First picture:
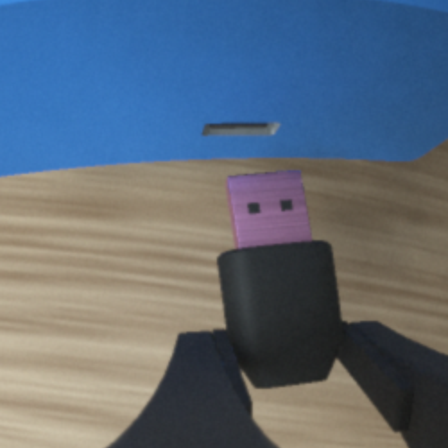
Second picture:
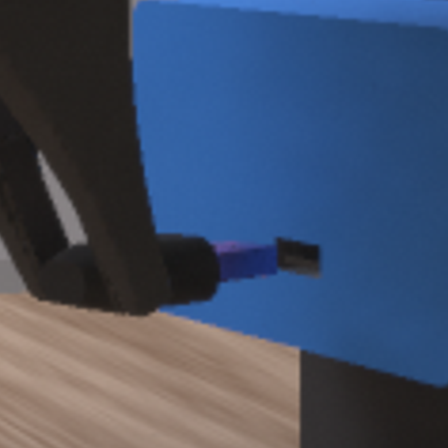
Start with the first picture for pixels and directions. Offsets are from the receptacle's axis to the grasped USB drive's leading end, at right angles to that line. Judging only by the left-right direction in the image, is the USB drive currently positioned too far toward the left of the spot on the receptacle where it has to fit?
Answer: No
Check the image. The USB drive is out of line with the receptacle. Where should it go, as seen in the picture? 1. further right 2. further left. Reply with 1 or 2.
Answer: 2
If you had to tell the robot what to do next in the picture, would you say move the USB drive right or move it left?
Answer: I'd say move it left.
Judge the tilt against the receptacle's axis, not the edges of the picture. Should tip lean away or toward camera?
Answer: away
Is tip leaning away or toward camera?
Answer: toward
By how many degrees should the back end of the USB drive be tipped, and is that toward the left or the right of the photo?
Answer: 3°, toward the left.
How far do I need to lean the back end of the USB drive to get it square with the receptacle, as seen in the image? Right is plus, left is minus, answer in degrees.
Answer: -3°
